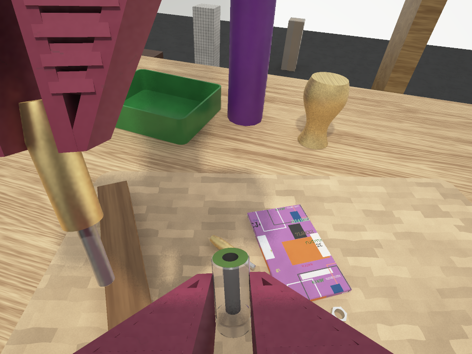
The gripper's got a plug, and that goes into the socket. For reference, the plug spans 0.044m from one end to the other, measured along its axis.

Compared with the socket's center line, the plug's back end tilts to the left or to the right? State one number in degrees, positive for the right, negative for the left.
-6

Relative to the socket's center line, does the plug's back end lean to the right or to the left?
left

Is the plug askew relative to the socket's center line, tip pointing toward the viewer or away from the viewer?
away

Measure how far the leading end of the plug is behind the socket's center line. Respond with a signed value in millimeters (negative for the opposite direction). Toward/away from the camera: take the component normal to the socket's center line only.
-1.9

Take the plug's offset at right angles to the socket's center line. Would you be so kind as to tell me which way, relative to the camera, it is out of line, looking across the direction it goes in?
Toward the camera
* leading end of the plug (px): (107, 282)
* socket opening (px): (230, 257)
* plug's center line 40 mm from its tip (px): (45, 123)
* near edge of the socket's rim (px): (232, 261)
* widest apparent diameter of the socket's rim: 16 px
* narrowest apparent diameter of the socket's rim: 9 px
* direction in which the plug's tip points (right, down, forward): [0.11, 0.91, 0.39]
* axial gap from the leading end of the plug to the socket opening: 0.9 mm
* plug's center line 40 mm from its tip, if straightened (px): (74, 118)
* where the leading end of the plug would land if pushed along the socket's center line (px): (107, 285)
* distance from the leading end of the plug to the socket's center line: 32.4 mm
